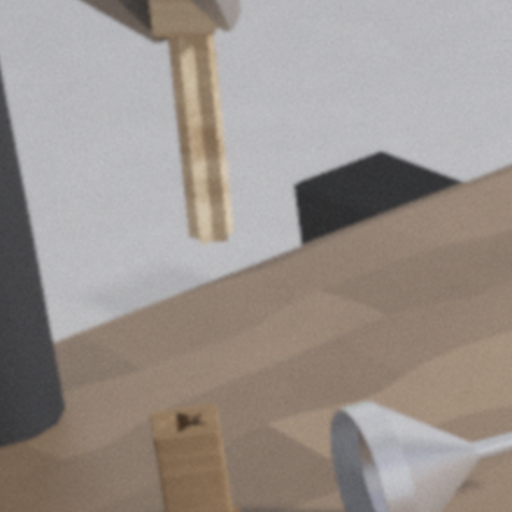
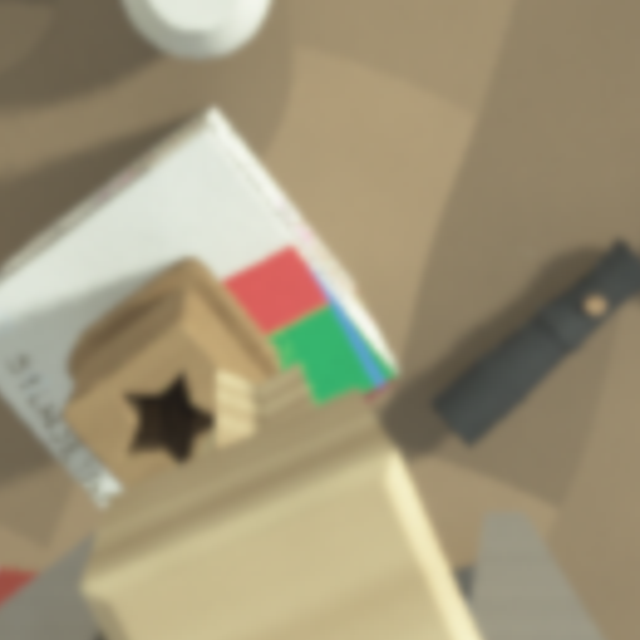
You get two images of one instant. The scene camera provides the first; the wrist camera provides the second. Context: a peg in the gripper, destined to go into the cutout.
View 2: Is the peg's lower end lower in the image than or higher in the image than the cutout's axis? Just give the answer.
higher
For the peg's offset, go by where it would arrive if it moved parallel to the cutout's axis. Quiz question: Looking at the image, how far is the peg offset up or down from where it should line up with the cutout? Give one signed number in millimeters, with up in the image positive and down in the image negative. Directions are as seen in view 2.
+9.4 mm
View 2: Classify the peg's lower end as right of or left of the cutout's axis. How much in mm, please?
9.8 mm right
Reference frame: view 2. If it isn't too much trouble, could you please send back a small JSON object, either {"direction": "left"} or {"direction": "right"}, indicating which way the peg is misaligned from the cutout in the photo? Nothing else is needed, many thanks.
{"direction": "right"}
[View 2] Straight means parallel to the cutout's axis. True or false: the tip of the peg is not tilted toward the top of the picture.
True
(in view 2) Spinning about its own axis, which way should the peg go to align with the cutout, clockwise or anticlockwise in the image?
It should go anticlockwise.
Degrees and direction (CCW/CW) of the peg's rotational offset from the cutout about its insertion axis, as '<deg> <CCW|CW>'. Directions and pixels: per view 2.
15 CW
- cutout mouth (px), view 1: (184,420)
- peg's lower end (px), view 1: (212,237)
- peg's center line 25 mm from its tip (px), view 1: (202,139)
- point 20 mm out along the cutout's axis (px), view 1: (173,348)
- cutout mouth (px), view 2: (167,423)
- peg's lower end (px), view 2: (263,421)
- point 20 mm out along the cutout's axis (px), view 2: (161,463)
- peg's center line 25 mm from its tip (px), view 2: (272,472)
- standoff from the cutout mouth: 47.3 mm
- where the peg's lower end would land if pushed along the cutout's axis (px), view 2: (255,336)
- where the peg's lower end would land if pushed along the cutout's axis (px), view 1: (237,409)
